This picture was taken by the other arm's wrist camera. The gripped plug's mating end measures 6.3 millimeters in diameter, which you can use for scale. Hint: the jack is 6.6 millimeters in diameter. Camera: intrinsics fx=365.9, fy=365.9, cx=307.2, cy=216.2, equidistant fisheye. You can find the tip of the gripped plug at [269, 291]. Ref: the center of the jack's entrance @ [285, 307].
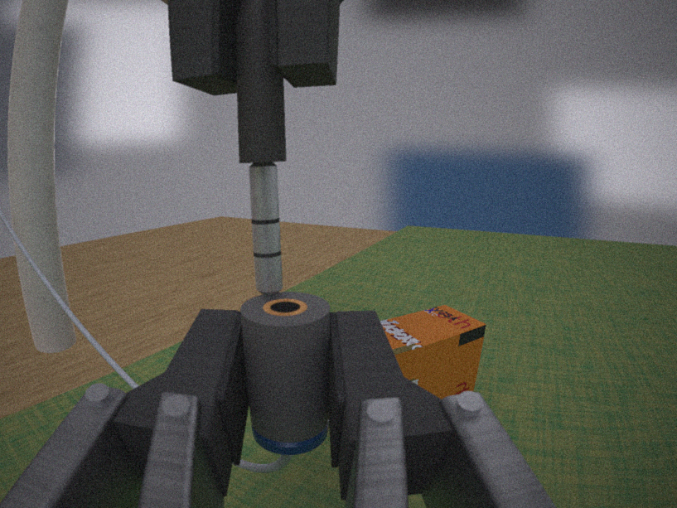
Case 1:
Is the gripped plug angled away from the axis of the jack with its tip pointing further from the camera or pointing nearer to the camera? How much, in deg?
0°

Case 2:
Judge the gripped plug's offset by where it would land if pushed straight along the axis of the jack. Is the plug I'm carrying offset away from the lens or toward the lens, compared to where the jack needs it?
It's offset away from the lens.

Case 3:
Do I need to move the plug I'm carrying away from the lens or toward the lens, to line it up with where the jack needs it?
I need to move it toward the lens.

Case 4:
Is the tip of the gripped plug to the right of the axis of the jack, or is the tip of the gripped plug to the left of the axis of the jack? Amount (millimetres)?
3 mm left

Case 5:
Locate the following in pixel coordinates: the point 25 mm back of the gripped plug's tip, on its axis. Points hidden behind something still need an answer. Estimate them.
[263, 184]

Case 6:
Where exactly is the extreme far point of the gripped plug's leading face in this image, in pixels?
[269, 288]

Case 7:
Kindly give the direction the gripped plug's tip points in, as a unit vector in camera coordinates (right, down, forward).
[0.03, 0.99, 0.14]

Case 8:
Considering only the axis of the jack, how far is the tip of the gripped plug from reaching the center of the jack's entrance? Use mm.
1 mm

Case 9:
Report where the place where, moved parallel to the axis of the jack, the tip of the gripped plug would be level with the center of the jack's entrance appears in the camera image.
[269, 295]

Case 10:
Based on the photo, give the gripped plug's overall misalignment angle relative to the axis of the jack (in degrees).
1
